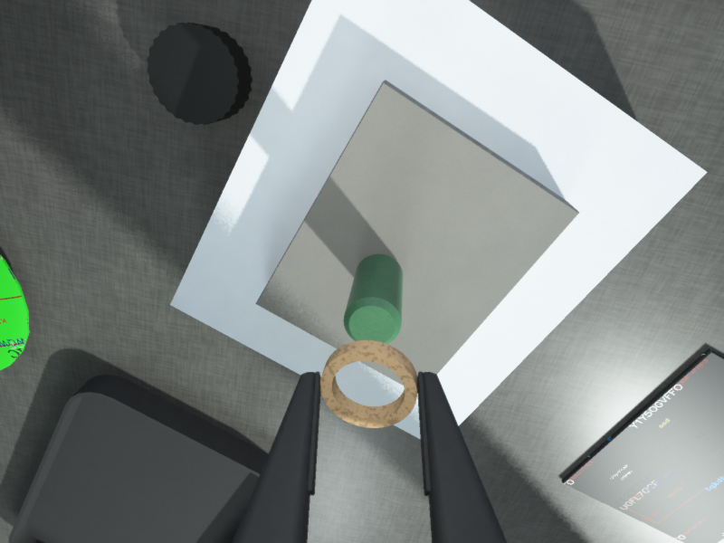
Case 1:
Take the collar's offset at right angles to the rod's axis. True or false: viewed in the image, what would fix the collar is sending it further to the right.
False
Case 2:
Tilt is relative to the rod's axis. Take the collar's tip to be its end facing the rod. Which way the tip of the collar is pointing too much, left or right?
It points too much to the right.
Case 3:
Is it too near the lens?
No
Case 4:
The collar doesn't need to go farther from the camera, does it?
No, it doesn't.
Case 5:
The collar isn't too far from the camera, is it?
Yes, it is.
